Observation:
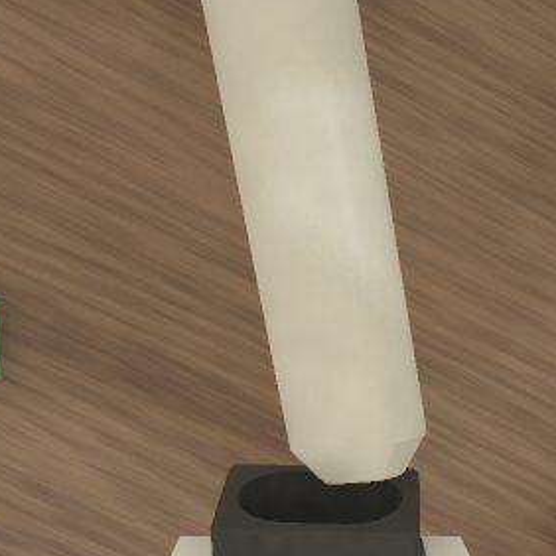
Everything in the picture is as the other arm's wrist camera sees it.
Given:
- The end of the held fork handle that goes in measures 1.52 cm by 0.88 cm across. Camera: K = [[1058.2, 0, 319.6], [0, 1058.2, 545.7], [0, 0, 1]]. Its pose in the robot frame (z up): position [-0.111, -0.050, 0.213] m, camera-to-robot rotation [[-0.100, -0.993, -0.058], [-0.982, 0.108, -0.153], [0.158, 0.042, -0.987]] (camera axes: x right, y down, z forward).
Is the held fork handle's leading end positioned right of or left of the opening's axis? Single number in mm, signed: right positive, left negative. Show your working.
Leading end at [363, 476], opening at [319, 496]
Gap along the axis ≈ 2.7 mm
Pushed straight in, it lands at [363, 497]
Its miss has a component of 44.4 px right
Scale that way ≈ 9.19 px/mm
Offset = 44.4 / 9.19 = 4.8 mm
Final answer: 4.8
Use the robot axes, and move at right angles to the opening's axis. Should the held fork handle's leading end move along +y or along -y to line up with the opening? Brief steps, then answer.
Move right ≈ -4.8 mm, along [-0.10, -0.98, 0.18]
Move farther from the camera ≈ 0.3 mm, along [0.47, -0.20, -0.86]
y: -4.8 × -0.98 + 0.3 × -0.2 = 4.6 mm
Final answer: +y
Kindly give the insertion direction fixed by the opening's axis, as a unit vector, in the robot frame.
[-0.88, 0.00, -0.48]
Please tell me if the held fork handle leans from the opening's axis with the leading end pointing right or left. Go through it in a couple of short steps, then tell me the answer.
Leading end at [363, 476]
30 mm back along its center line: [311, 186]
If it were straight, that would be at [366, 188]
The difference has a component of 55.2 px left
At about 10.4 px/mm, that's 55.2 / 10.4 = 5.3 mm
Its tail end leans asin(5.3 / 30) = 10° that way, so its leading end points right
Final answer: Right
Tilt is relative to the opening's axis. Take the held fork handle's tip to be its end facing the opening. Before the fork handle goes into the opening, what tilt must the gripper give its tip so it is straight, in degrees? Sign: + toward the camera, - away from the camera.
-15°
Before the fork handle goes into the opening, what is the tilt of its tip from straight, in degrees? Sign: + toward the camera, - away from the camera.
+15°
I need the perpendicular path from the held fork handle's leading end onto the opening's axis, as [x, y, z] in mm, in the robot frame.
[0.6, 4.7, -1.1]
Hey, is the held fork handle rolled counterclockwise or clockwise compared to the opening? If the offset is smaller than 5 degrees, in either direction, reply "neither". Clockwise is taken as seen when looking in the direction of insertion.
Clockwise
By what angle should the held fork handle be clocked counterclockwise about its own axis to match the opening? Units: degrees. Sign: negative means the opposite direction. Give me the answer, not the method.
21
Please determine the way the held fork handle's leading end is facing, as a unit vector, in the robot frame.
[-0.97, -0.12, -0.20]
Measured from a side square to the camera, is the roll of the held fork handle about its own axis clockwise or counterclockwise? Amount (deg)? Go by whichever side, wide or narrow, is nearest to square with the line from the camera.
Clockwise, 27 degrees
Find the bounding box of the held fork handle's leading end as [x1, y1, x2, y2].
[324, 468, 404, 484]
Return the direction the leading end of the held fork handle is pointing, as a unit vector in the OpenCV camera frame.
[0.18, 0.95, 0.27]
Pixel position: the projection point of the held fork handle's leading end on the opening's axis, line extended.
[318, 474]
